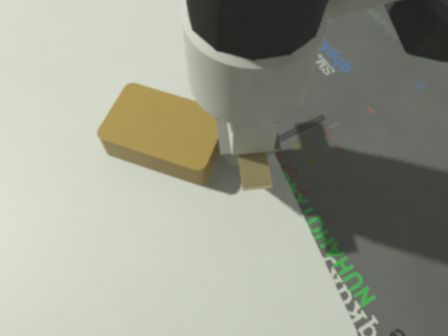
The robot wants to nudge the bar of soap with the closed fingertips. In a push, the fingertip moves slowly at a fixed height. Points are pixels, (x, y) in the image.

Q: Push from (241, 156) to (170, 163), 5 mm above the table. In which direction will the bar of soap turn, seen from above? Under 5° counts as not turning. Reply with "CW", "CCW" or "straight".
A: CW
